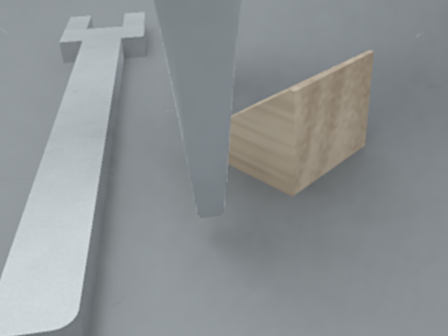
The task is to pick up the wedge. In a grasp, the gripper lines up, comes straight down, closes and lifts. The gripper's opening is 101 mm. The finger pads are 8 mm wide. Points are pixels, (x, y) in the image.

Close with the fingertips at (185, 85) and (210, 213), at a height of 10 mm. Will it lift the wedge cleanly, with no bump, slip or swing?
No.
